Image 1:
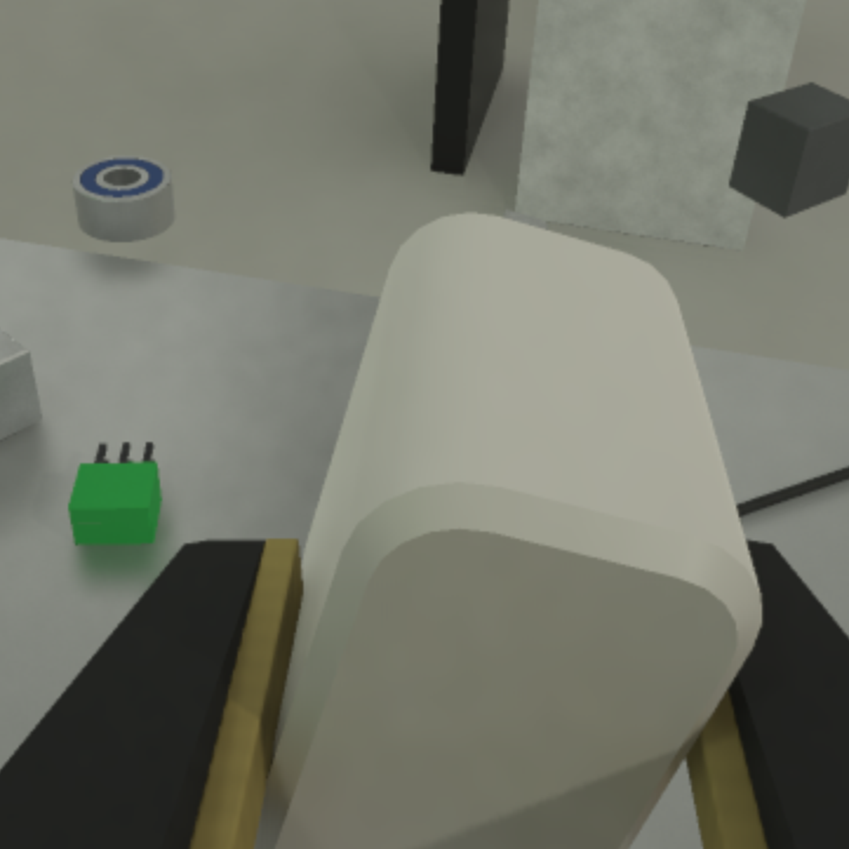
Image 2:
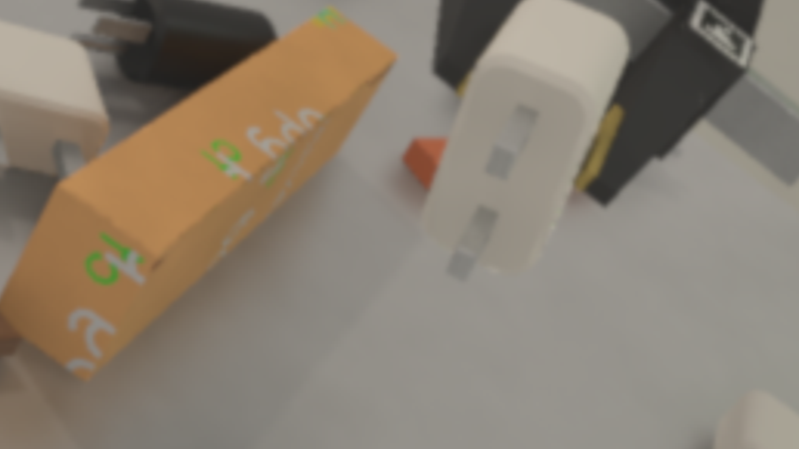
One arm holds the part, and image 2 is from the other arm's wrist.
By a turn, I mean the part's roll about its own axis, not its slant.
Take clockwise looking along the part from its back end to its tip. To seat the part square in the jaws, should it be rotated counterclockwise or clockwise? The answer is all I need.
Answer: Counterclockwise
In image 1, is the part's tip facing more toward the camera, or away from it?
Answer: Away
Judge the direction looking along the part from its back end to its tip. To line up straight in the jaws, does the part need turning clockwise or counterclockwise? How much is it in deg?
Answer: Counterclockwise, 17.2°
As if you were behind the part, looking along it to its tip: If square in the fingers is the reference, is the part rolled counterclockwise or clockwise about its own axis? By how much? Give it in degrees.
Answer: Clockwise, 17.2°
